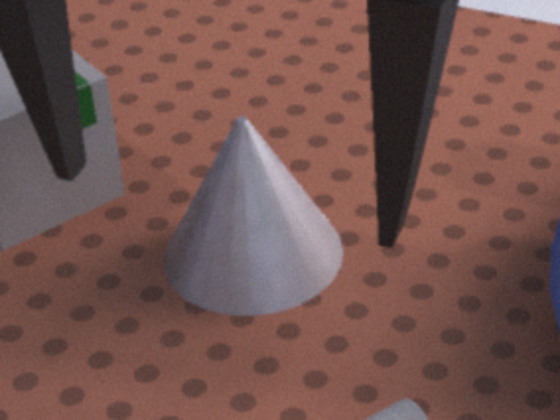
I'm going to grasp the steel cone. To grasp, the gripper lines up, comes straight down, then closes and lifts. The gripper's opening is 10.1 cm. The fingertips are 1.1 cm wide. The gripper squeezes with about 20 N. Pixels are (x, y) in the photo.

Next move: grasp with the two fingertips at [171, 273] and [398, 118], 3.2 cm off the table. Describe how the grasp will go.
A finger catches its edge, and pushes it aside.
